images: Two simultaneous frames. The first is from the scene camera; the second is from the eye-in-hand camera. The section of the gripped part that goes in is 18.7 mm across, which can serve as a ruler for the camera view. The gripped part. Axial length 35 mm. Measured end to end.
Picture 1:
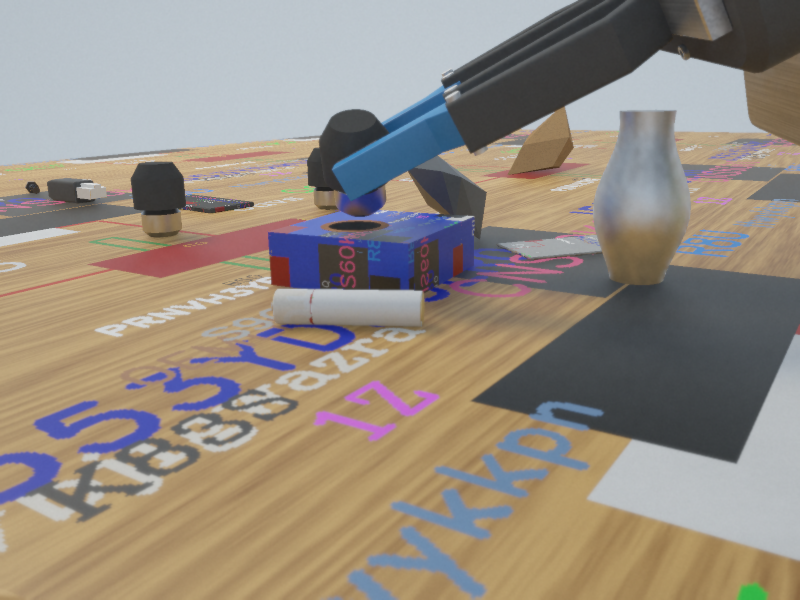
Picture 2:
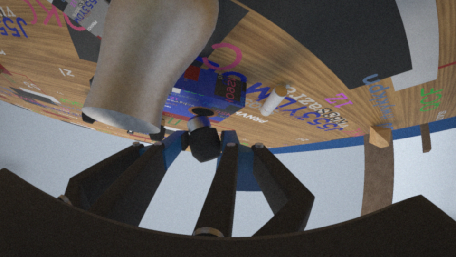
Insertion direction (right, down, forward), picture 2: [0.11, -0.96, 0.25]
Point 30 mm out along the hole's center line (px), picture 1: [352, 142]
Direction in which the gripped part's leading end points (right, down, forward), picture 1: [0.05, 0.74, 0.67]
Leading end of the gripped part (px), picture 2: [196, 118]
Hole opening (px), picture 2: [202, 112]
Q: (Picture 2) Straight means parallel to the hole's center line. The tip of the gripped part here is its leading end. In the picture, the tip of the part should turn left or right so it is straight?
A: right
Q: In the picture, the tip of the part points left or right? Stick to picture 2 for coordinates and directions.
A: left
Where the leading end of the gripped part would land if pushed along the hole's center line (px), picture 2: [197, 110]
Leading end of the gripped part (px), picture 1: [361, 206]
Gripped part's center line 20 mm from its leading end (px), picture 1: [356, 159]
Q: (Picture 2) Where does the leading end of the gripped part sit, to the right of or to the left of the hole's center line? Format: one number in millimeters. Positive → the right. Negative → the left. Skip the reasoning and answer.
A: -4.3
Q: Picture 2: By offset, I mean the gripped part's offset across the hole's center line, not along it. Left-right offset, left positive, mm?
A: 4.3 mm
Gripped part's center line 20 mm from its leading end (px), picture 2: [204, 141]
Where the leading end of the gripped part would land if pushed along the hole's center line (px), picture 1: [362, 223]
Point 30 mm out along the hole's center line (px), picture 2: [197, 147]
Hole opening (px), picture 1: [354, 225]
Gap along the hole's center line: 6.4 mm
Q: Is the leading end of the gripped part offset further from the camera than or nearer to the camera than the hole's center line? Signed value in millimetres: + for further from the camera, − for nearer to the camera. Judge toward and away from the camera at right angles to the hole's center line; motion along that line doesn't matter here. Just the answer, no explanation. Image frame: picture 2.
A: -1.4
